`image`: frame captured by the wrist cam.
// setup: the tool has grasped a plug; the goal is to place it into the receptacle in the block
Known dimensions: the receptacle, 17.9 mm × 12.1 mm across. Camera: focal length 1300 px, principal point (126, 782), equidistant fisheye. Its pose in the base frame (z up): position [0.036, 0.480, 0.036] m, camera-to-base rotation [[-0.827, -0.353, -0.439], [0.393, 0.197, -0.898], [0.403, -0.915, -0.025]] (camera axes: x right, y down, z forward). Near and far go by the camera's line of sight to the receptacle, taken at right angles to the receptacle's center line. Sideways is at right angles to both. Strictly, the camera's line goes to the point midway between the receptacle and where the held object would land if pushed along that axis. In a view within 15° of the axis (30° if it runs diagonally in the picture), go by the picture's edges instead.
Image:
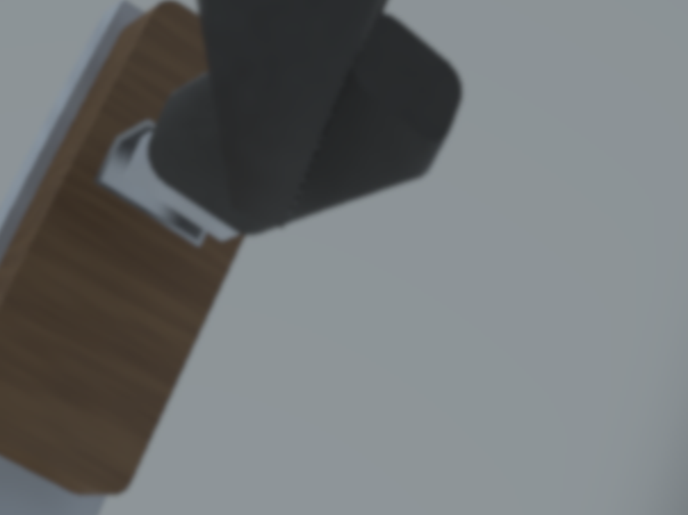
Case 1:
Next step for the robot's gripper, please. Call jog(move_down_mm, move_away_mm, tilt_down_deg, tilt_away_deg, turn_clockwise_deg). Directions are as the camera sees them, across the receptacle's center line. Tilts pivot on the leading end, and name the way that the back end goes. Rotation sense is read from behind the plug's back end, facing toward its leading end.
jog(-1.1, 3.6, 1, -5, 0)
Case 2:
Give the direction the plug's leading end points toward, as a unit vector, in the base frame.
[0.07, -0.99, -0.09]
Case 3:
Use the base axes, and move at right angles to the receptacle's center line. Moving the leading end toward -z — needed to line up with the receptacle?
no
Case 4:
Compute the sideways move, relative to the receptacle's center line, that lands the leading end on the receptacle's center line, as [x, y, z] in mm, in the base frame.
[-1.2, 0.0, 3.5]
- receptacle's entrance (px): (165, 177)
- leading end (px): (187, 176)
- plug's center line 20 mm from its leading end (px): (267, 138)
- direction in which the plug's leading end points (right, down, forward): [-0.48, -0.14, 0.87]
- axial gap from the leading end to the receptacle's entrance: 12.1 mm
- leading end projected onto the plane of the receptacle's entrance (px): (150, 192)
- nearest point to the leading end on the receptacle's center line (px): (203, 161)
